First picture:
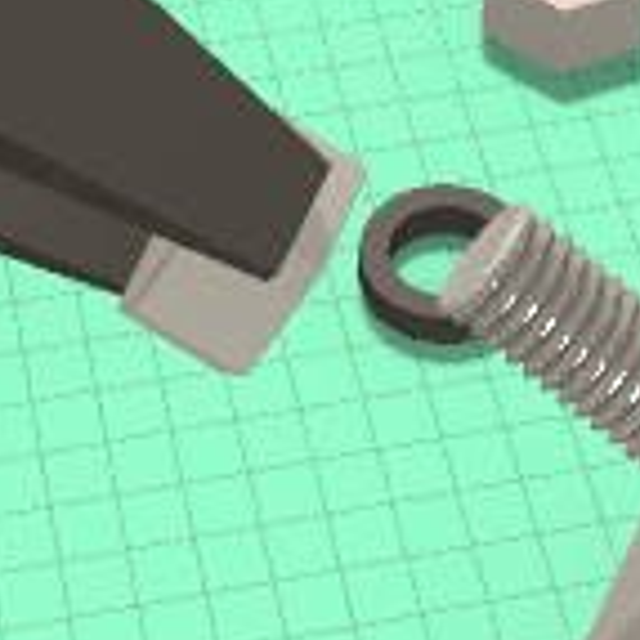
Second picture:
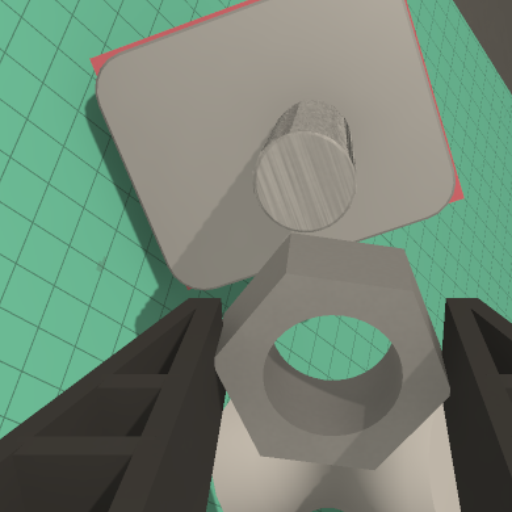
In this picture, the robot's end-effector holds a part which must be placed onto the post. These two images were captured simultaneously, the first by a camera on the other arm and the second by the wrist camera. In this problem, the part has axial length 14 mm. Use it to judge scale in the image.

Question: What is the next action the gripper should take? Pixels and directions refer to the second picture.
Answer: Tilt the part's back end 6 degrees up in the image, pivoting on its leading end. Move the part 4.2 mm left and 16.5 mm up in the image. Then slide it straight on.

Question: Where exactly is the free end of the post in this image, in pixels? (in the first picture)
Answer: (479, 253)

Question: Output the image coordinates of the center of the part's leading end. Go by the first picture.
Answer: (293, 273)

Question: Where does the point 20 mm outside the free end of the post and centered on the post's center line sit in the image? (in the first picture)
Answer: (341, 144)

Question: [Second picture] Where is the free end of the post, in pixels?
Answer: (304, 183)

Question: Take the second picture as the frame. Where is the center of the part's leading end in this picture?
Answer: (332, 326)

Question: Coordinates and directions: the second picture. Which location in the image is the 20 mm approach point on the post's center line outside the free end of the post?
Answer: (299, 214)

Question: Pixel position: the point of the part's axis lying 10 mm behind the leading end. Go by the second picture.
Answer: (332, 363)

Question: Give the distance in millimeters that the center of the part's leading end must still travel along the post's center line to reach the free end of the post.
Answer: 16.7 mm

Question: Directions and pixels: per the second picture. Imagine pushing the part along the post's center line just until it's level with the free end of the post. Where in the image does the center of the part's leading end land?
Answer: (332, 288)

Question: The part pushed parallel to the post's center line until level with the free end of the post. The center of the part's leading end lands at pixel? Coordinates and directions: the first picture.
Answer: (413, 366)
